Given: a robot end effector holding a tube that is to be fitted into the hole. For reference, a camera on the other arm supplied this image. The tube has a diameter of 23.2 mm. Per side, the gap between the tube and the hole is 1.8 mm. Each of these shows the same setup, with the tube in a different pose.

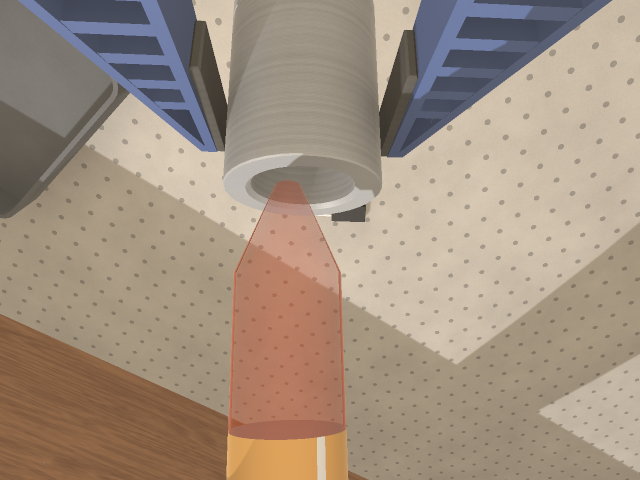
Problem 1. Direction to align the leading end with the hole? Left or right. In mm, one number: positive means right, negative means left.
3.7
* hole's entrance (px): [302, 190]

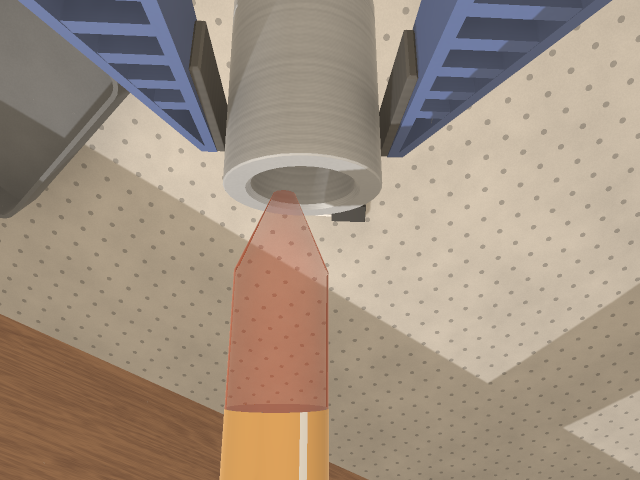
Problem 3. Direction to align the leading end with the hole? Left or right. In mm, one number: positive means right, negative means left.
4.8
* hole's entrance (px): [302, 190]

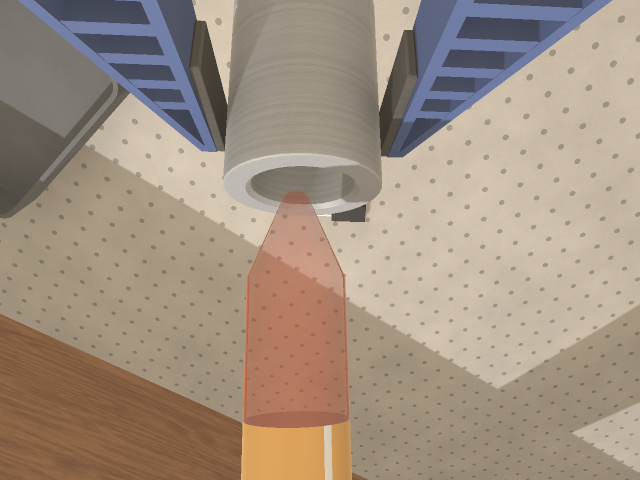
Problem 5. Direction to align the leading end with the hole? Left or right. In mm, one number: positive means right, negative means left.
1.7
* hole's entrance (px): [302, 190]

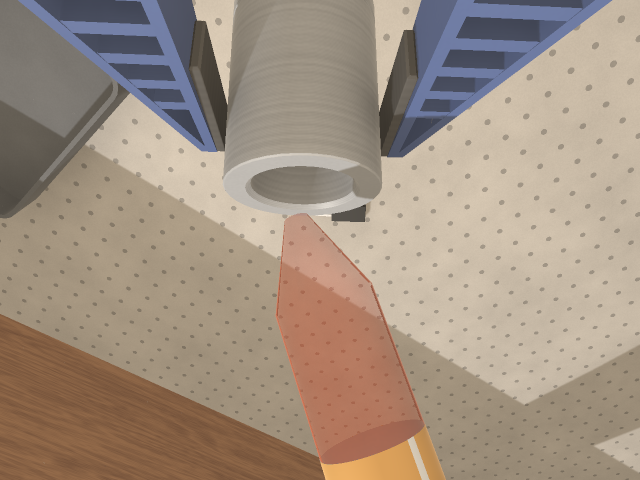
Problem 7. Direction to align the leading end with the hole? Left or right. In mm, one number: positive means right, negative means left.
1.6
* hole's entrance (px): [302, 190]

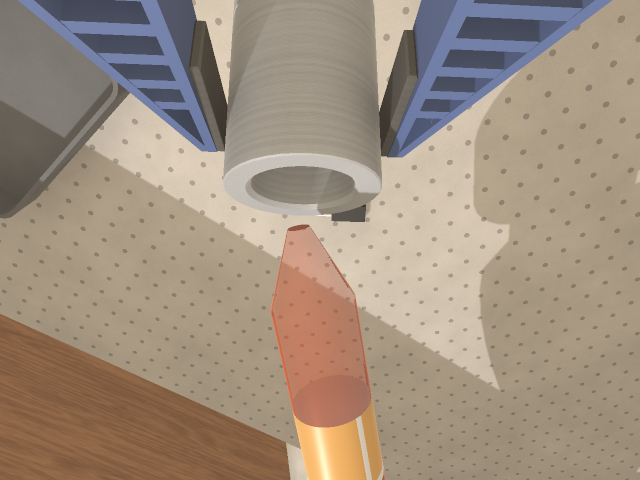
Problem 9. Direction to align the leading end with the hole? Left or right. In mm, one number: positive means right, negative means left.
1.1
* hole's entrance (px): [302, 190]

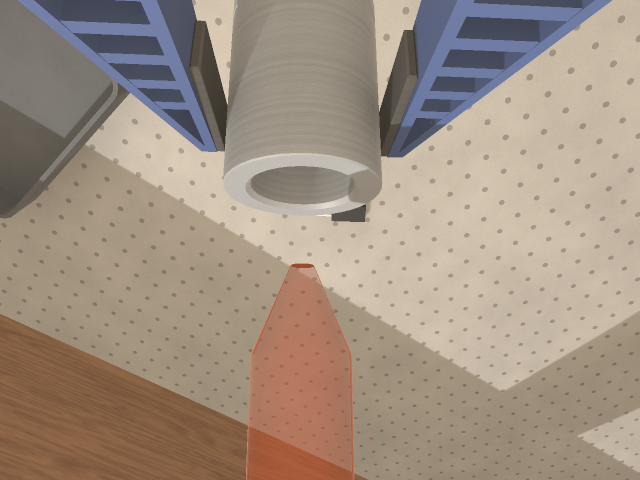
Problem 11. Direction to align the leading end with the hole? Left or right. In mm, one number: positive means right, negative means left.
0.0
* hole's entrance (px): [302, 190]

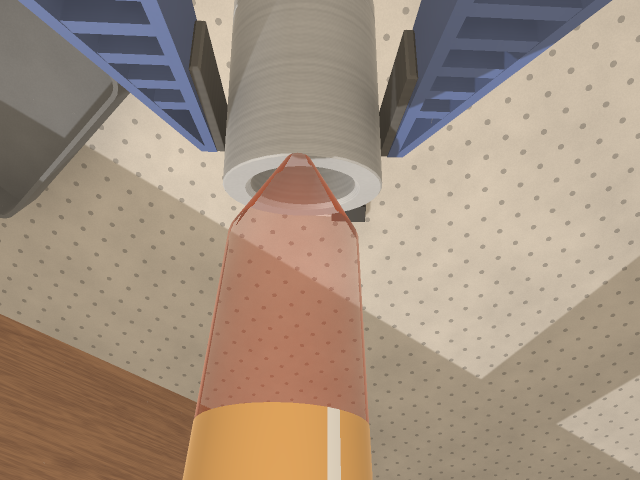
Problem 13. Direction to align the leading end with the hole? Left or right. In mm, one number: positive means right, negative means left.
1.1
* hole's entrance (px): [302, 190]
